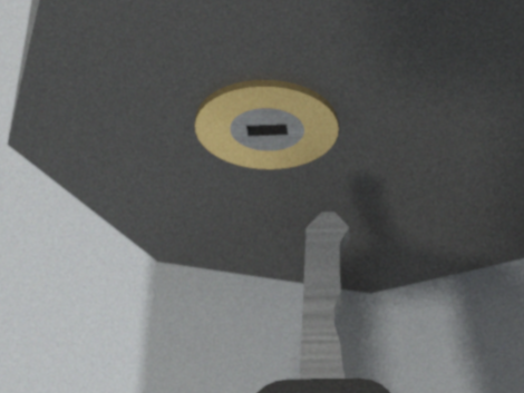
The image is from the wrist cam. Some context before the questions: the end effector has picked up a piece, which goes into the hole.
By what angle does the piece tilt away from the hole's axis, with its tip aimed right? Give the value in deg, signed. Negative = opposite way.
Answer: +2
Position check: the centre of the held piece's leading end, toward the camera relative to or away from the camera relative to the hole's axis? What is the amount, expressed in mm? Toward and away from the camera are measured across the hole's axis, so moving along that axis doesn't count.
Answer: toward, 10.3 mm
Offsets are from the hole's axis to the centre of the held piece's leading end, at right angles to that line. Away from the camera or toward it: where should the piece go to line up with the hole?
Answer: Away from it
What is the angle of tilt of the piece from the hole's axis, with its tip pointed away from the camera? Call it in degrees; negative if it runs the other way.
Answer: +10
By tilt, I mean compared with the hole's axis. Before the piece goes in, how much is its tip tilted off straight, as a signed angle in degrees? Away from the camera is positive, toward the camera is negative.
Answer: +10°
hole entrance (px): (267, 130)
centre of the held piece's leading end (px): (328, 217)
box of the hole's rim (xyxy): [245, 123, 288, 136]
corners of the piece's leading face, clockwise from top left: (321, 211), (334, 211), (335, 223), (322, 224)
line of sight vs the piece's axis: 49°
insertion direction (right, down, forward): [-0.05, -0.85, 0.53]
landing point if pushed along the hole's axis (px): (326, 92)
